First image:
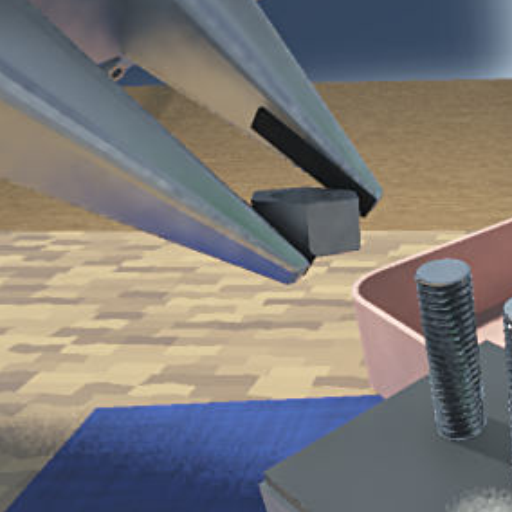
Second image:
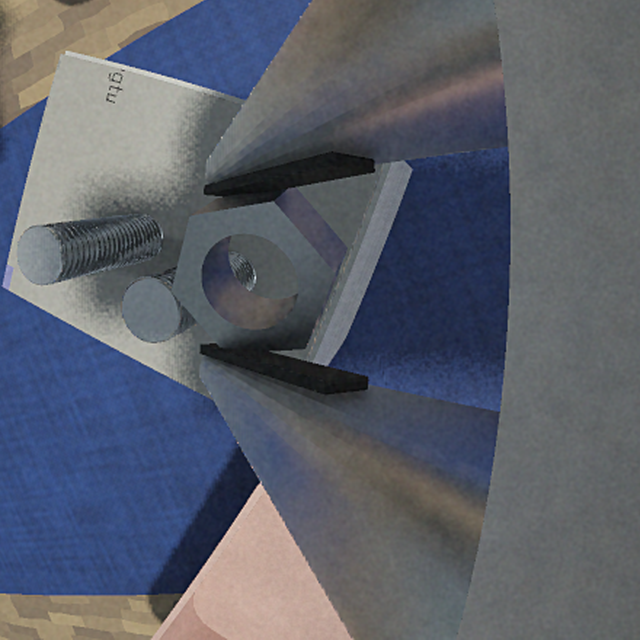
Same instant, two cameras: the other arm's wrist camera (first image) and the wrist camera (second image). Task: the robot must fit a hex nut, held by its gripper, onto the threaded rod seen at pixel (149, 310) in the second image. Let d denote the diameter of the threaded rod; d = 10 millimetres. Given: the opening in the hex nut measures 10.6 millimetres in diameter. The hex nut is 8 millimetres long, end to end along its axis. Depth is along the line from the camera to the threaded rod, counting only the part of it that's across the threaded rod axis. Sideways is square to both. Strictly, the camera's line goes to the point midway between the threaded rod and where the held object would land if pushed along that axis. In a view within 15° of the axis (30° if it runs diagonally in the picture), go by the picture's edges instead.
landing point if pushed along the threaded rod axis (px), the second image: x=284, y=251
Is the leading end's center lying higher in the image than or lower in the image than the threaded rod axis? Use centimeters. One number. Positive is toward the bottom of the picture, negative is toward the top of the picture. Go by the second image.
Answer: -0.05
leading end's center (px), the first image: x=309, y=245
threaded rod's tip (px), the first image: x=442, y=270
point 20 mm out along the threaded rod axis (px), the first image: x=429, y=157
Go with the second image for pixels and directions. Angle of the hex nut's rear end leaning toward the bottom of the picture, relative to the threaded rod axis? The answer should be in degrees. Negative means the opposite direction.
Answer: 11
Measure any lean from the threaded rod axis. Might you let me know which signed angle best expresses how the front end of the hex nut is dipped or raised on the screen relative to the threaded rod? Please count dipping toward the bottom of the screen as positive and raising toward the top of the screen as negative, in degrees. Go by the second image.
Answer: -11°
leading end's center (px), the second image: x=271, y=257
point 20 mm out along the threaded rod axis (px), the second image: x=65, y=345
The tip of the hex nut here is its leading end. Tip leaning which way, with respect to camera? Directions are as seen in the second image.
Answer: Toward the camera.
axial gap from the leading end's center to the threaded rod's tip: 0.61 cm
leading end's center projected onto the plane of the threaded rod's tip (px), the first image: x=316, y=278
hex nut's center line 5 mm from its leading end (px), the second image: x=258, y=271
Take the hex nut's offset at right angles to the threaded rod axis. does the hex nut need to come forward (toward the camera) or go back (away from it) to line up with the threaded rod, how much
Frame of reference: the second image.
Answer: back, 21.6 mm
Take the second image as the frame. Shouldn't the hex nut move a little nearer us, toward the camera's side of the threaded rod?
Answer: No
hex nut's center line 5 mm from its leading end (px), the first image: x=307, y=216
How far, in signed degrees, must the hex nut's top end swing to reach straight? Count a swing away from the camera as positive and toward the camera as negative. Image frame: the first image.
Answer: -10°
